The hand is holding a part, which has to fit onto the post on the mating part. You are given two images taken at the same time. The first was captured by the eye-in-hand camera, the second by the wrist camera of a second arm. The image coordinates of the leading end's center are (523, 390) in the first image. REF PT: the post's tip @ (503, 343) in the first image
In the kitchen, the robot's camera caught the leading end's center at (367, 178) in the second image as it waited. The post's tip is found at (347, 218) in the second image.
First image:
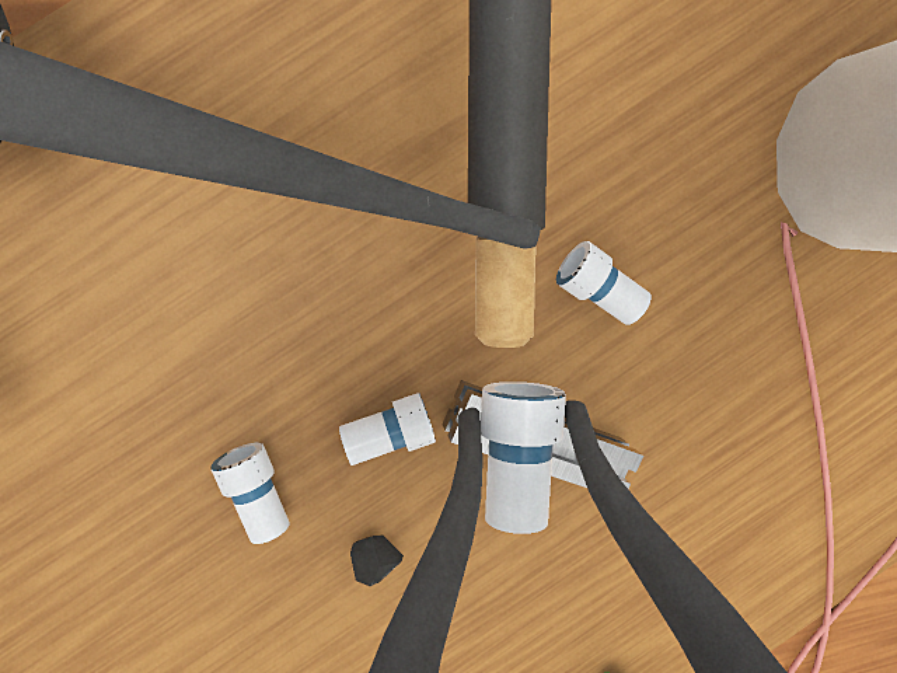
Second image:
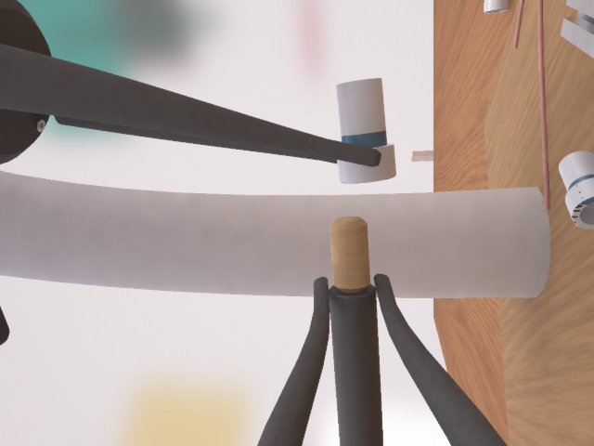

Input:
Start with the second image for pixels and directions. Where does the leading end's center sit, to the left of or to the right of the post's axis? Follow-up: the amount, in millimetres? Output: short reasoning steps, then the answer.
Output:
Leading end at (367, 178), post at (347, 218)
Gap along the axis ≈ 12.9 mm
Pushed straight on, it lands at (369, 214)
Its miss has a component of 21.8 px to the right
Scale that way ≈ 2.85 px/mm
Offset = 21.8 / 2.85 = 7.6 mm
Answer: Right, 7.6 mm
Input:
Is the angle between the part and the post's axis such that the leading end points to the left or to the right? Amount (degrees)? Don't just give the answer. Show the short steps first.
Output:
Leading end at (367, 178)
30 mm back along its center line: (359, 91)
If it were straight, that would be at (363, 91)
The difference has a component of 3.8 px to the left
At about 2.97 px/mm, that's 3.8 / 2.97 = 1.3 mm
Its back end leans asin(1.3 / 30) = 2° that way, so its leading end points to the right
Answer: Right, 2 degrees
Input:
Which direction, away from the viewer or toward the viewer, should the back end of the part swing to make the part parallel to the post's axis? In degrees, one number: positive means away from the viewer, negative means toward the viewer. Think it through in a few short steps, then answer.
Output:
If it were straight, the part would be seen about 85° from end-on
It's seen about 82° from end-on
Its back end leans 85 - 82 = 3° toward the viewer, so its leading end points away from the viewer
Answer: +3
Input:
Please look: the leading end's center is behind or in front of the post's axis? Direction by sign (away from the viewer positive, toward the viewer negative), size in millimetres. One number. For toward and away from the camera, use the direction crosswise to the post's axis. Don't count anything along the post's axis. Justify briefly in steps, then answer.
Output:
The second image: leading end at (367, 178), post at (347, 218)
The first image: leading end at (523, 390), post at (503, 343)
Let g be the gap along the axis, d the offset away from the second image's camera, and s the offset to the right in the second image
s ≈ 7.7 mm
In the second image it looks 13.8 mm out along the axis: 0.98 g + 0.18 d = 13.8
In the first image it looks 5.0 mm across the axis (right is positive): 0.99 d - 0.16 s = 5.0
Solving: g = 12.9 mm, d = 6.3 mm
Answer: +6.3
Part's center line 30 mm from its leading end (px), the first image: (517, 508)
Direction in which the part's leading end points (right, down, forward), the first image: [0.04, -0.99, -0.13]
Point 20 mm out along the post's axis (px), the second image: (344, 161)
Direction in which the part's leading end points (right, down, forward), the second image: [0.13, 0.97, 0.22]
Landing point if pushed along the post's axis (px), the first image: (525, 337)
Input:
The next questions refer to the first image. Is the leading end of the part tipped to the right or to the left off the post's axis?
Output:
Right
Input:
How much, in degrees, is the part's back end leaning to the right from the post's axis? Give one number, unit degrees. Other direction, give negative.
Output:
-2
